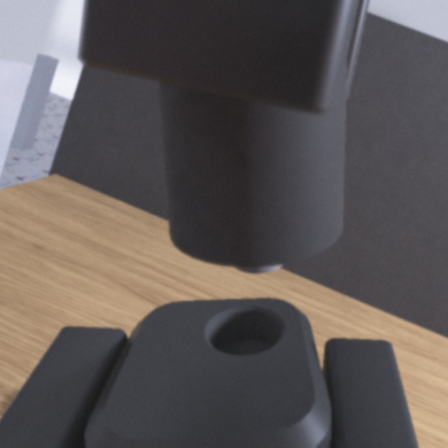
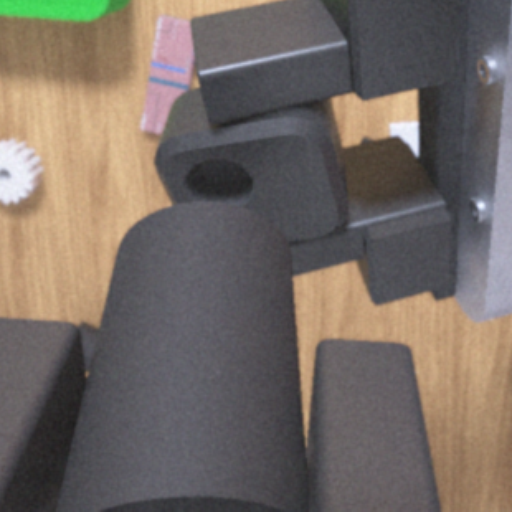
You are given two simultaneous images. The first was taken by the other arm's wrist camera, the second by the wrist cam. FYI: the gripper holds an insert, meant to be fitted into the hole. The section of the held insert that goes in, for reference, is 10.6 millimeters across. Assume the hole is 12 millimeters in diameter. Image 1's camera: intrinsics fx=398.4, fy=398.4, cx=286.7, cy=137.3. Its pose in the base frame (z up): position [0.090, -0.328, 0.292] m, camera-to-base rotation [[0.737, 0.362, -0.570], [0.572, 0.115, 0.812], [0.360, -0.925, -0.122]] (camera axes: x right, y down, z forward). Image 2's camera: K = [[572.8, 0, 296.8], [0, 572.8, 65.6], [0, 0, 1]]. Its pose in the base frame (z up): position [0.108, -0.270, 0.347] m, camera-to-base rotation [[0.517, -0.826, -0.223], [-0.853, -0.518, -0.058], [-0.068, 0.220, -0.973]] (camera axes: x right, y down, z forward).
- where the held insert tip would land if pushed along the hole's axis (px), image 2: (218, 177)
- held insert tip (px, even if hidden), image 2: (207, 230)
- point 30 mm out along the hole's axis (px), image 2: (190, 344)
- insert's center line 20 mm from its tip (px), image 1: (255, 135)
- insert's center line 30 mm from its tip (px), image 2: (192, 431)
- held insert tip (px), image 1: (258, 258)
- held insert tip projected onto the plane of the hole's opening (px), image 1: (258, 329)
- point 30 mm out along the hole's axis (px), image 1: (244, 146)

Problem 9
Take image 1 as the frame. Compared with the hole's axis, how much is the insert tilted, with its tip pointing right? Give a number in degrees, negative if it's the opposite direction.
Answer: 2

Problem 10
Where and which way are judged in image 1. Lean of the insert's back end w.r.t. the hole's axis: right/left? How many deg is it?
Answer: left, 2 degrees
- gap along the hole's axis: 12.0 mm

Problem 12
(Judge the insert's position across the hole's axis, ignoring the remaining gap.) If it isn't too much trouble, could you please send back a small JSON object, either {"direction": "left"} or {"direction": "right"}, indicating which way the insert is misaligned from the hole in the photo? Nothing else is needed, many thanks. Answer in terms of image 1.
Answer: {"direction": "right"}
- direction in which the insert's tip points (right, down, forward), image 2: [-0.07, -0.55, 0.83]

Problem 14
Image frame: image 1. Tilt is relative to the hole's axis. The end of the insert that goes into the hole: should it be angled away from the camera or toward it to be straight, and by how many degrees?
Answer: Toward the camera, 5°

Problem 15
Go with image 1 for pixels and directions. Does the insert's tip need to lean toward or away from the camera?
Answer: It needs to lean toward the camera.
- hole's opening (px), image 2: (219, 185)
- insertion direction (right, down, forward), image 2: [0.02, -0.54, 0.84]
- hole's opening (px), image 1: (245, 328)

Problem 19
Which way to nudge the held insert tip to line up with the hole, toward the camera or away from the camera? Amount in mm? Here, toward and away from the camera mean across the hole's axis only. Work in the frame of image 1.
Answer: away, 0.4 mm
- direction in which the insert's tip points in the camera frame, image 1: [0.01, 0.98, 0.22]
